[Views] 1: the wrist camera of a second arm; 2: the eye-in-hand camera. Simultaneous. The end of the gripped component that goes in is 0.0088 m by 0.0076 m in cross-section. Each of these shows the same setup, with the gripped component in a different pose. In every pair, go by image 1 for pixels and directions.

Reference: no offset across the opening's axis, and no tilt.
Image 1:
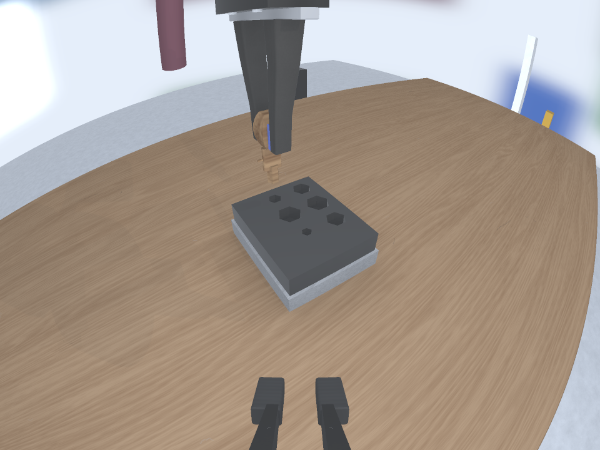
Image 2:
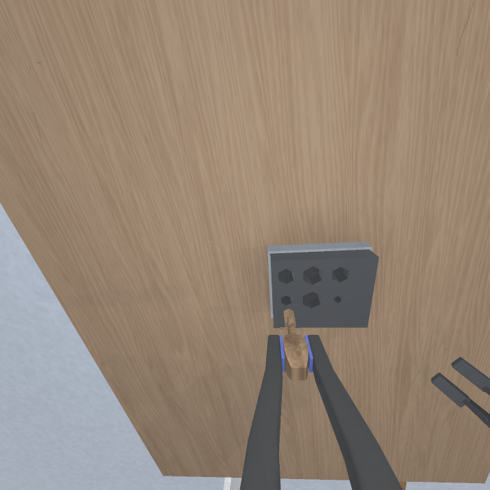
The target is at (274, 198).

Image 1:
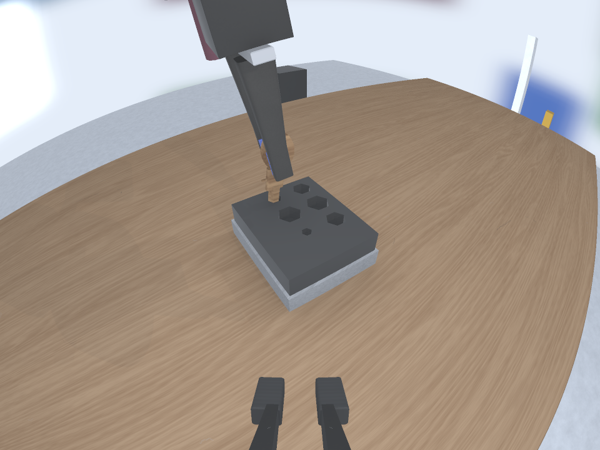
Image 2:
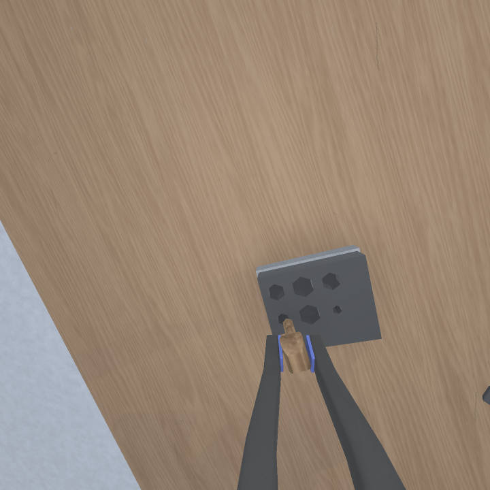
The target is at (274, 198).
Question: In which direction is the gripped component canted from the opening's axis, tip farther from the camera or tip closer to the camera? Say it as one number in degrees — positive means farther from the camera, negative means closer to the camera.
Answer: +1
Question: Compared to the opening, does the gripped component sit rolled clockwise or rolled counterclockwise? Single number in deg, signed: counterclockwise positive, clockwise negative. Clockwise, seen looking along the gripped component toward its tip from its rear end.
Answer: +3
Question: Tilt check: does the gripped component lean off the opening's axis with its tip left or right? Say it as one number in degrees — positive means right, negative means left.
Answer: -7
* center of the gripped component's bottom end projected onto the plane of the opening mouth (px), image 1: (273, 202)
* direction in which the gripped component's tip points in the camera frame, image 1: [-0.12, 0.74, 0.66]

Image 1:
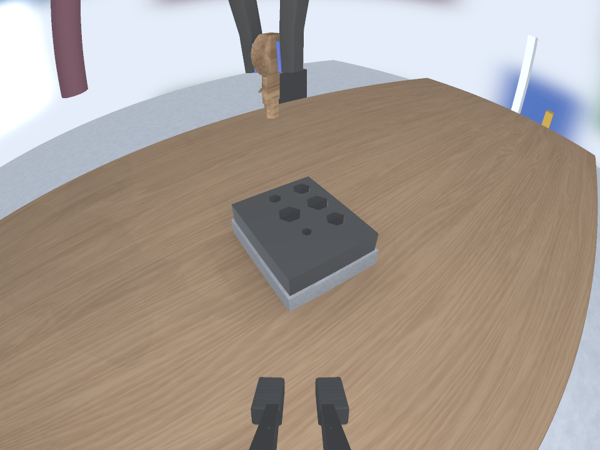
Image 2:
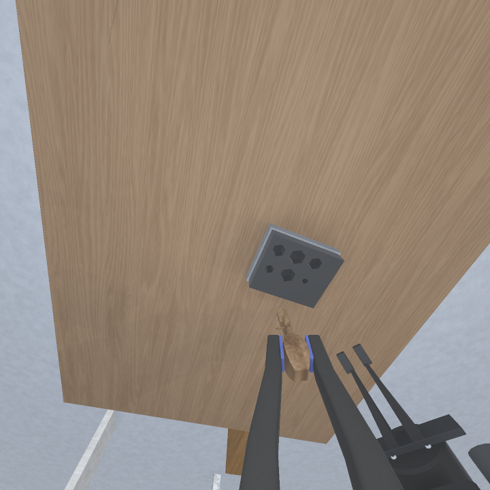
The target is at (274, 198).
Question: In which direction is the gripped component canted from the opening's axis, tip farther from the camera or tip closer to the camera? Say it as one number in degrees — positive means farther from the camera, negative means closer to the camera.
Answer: +3
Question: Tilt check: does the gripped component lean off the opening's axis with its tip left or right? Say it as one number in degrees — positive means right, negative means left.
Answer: -2
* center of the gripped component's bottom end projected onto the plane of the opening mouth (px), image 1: (276, 200)
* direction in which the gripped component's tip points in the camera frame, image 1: [-0.03, 0.71, 0.70]

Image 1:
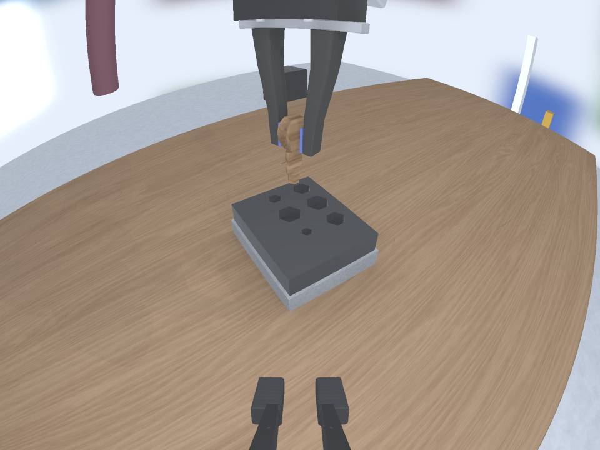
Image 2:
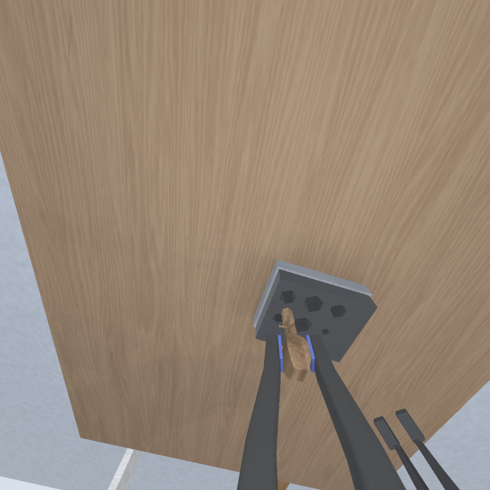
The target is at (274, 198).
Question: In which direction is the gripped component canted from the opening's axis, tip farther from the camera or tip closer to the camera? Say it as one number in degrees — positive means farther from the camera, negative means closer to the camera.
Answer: +2
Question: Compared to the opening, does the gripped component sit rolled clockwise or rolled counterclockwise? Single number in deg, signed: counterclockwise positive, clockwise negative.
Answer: +7
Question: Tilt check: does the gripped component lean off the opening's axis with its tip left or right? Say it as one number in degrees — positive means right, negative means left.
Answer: -1
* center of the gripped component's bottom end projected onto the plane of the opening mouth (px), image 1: (294, 191)
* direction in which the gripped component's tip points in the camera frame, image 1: [-0.02, 0.72, 0.69]
